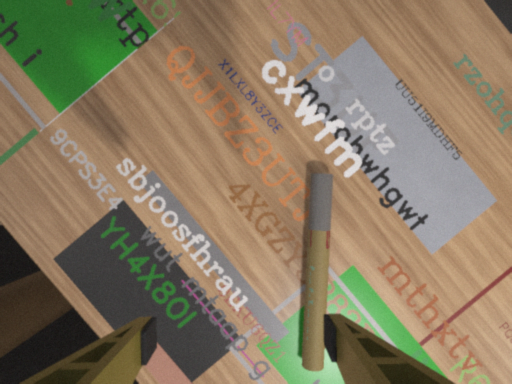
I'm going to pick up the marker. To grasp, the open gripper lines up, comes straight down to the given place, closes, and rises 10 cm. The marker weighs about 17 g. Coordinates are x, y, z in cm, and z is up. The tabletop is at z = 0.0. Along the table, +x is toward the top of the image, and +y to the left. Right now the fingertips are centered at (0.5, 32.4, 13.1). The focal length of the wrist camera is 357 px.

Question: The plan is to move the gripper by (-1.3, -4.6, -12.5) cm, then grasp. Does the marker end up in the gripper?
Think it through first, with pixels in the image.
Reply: Open fingertips: (266, 277) and (352, 276)
Their height above the table: 0.6 cm
Way in: clear.
The fingers overlap it by 1.0 cm from their tips.
Width at the pads: 1.5 cm
Once gripped, the pads press on it head-on.
Weight: about 17 g
Center of mass: (317, 270), 0.6 cm horizontally from the middle of where it's gripped
The pads can hold that.
Answer: Yes

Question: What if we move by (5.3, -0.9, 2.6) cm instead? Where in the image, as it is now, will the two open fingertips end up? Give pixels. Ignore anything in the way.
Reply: (162, 195) and (370, 192)

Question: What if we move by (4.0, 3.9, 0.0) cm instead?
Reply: (53, 227) and (221, 224)
